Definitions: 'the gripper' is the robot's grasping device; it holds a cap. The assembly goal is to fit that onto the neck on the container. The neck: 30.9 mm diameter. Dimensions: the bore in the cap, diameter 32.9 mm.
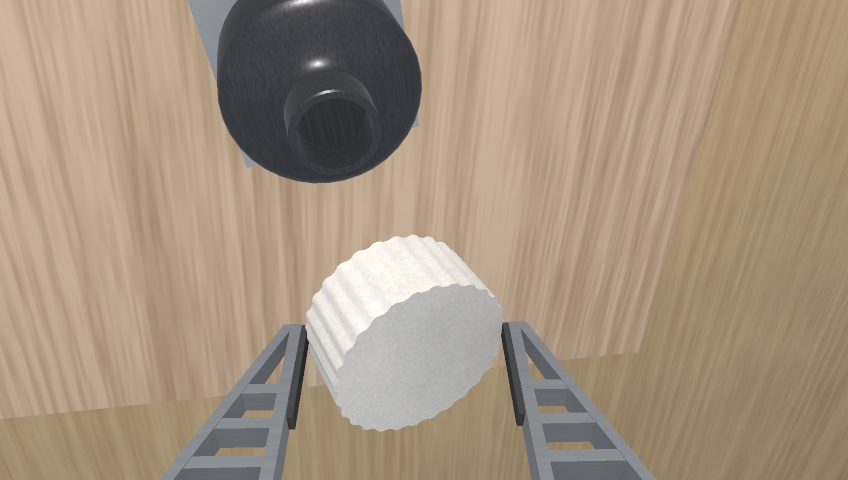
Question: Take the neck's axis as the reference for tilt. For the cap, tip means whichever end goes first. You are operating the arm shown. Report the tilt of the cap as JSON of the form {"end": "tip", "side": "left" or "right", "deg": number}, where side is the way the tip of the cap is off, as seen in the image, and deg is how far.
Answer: {"end": "tip", "side": "left", "deg": 13}
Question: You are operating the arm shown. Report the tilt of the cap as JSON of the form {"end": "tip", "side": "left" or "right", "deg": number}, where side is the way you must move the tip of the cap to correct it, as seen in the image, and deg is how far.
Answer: {"end": "tip", "side": "right", "deg": 13}
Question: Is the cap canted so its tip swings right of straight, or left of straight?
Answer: Left
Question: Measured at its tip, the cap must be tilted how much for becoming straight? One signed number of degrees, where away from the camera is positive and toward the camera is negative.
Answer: +3°
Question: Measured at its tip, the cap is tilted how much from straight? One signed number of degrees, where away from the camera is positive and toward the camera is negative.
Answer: -3°
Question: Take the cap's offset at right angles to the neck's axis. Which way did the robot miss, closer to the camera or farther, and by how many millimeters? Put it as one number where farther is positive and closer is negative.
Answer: -2.0 mm
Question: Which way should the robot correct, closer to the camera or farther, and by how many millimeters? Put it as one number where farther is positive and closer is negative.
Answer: +2.0 mm
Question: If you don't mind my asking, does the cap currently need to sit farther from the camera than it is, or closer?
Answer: farther
